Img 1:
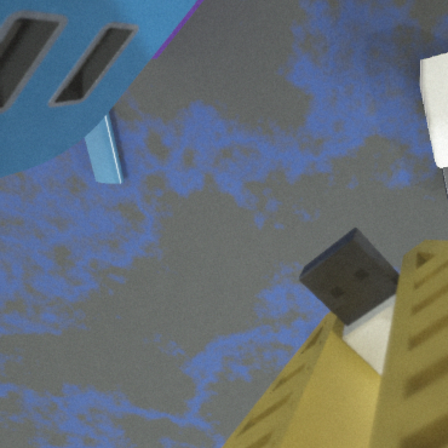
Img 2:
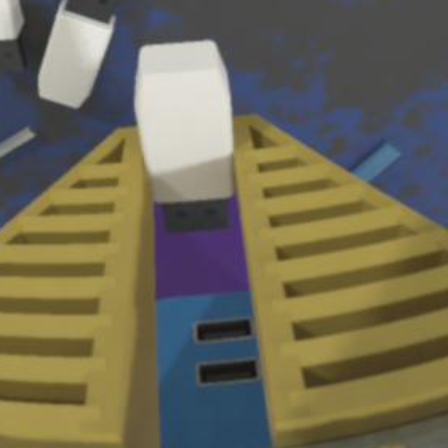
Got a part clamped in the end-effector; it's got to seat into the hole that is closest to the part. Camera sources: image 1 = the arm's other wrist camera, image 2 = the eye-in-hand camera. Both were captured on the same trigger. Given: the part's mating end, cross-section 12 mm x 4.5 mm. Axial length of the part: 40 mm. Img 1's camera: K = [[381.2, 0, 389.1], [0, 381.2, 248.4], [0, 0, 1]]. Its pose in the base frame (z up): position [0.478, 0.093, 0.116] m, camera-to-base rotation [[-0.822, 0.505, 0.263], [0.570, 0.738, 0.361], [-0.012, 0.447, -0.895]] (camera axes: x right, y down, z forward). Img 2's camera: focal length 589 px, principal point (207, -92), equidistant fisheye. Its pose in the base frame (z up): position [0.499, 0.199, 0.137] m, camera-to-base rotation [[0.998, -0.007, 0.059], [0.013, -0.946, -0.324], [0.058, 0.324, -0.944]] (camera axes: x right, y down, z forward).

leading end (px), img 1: (326, 252)
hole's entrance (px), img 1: (93, 66)
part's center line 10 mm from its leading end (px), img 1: (367, 294)
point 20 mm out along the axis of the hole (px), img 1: (223, 187)
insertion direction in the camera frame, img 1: [-0.65, -0.69, -0.33]
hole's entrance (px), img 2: (223, 330)
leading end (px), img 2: (197, 223)
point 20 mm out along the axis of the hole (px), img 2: (217, 285)
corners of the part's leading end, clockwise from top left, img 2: (166, 216), (228, 211), (230, 229), (166, 234)
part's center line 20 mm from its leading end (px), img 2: (188, 151)
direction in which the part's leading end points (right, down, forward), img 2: [0.07, 0.93, 0.35]
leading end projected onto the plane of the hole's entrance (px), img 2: (213, 319)
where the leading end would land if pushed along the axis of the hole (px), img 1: (121, 52)
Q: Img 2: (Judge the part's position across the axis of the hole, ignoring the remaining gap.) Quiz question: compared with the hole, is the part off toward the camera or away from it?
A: Away from it
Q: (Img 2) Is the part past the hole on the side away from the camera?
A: Yes
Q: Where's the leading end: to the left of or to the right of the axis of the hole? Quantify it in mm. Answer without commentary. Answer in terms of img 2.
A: 2.1 mm left
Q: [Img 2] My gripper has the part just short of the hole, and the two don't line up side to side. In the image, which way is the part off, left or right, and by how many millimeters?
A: Left, 2.1 mm
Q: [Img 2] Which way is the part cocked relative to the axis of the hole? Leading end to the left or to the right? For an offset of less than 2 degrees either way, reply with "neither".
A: neither
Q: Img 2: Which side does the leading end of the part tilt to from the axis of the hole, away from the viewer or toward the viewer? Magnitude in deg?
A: 1.5 degrees away
